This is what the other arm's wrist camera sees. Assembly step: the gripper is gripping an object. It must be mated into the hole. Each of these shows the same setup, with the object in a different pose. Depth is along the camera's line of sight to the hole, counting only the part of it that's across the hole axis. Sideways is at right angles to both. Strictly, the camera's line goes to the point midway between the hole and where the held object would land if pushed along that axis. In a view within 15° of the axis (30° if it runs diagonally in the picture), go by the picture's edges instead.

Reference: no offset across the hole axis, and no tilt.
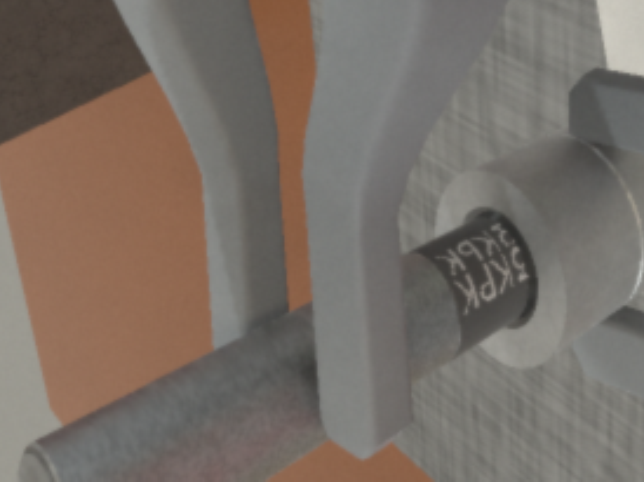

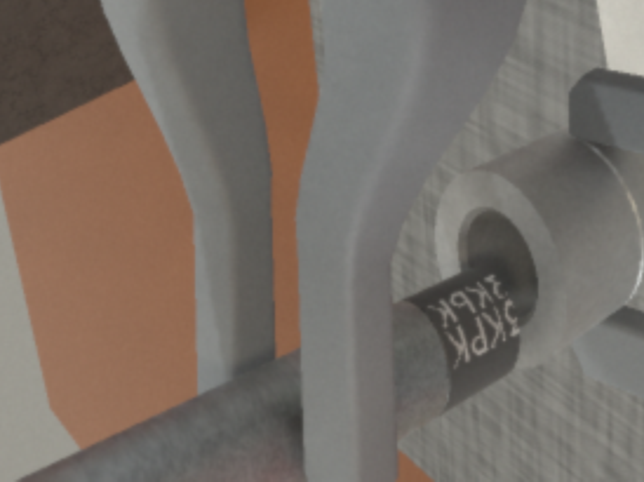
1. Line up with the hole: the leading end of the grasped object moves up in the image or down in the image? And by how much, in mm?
4.0 mm up
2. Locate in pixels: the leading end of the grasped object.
(487, 320)

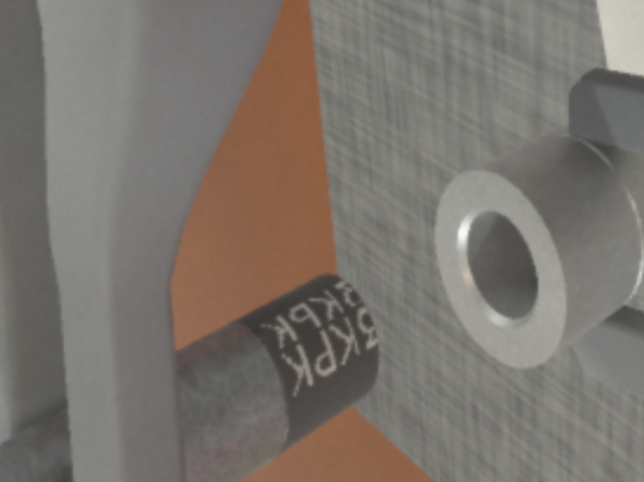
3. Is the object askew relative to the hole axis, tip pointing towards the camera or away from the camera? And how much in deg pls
4 degrees away
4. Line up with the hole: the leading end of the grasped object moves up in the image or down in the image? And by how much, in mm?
1.5 mm down
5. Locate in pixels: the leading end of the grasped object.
(343, 333)

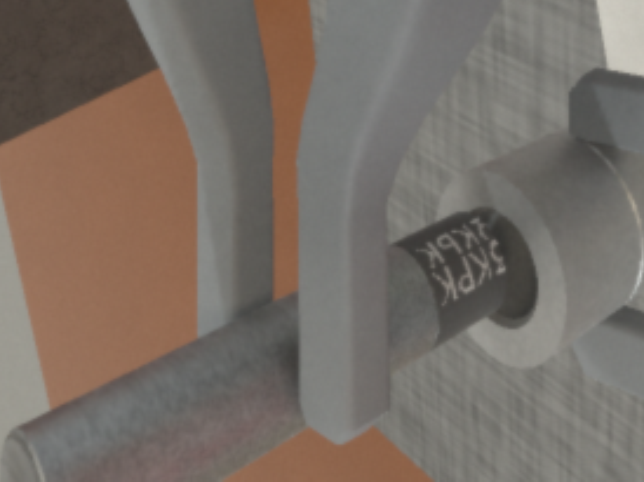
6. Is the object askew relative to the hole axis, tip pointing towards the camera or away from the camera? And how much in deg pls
0 degrees
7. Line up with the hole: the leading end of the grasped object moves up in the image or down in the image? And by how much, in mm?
1.6 mm down
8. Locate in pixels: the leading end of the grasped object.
(475, 260)

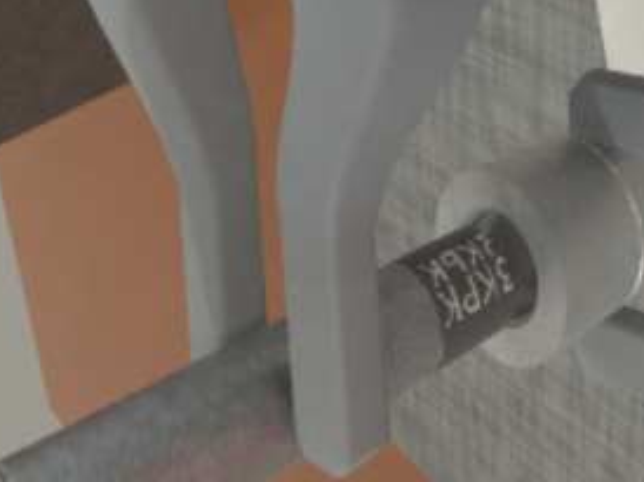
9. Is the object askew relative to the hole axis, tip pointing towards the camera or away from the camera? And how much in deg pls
0 degrees
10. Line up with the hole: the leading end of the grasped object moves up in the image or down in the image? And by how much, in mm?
0.1 mm up
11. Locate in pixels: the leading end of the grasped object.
(480, 277)

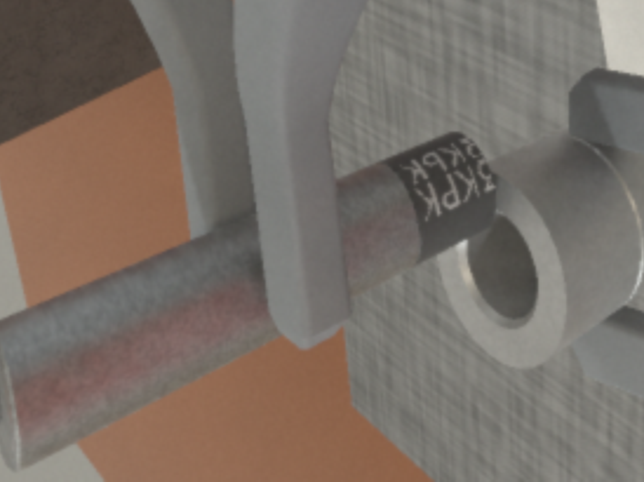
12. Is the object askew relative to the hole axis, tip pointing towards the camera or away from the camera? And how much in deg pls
7 degrees towards
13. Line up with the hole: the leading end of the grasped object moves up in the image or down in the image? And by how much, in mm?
9.0 mm down
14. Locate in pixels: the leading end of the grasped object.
(468, 179)

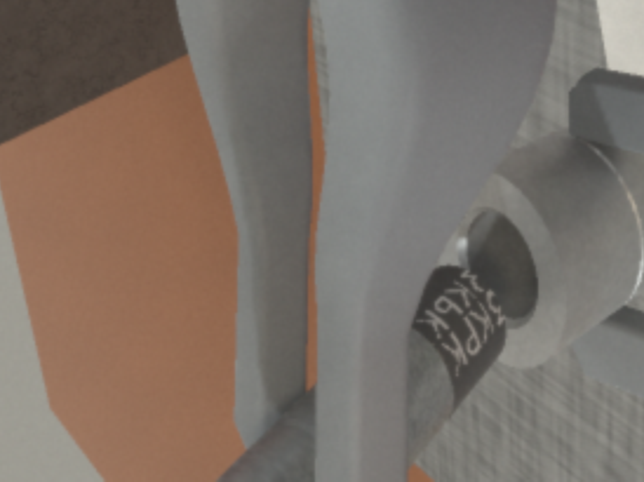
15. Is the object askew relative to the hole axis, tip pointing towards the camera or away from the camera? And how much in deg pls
9 degrees away
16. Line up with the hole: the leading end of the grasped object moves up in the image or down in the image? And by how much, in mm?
2.2 mm up
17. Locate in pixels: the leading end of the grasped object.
(463, 313)

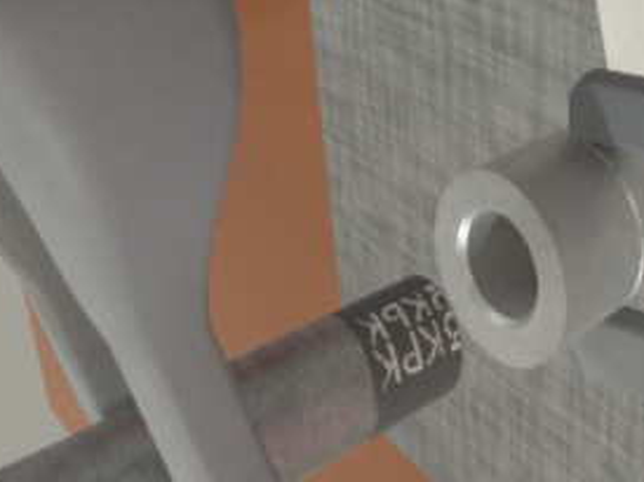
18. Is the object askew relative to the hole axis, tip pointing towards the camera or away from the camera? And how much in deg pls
2 degrees towards
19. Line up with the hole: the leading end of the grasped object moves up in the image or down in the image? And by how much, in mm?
2.1 mm up
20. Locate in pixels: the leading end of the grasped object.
(431, 331)
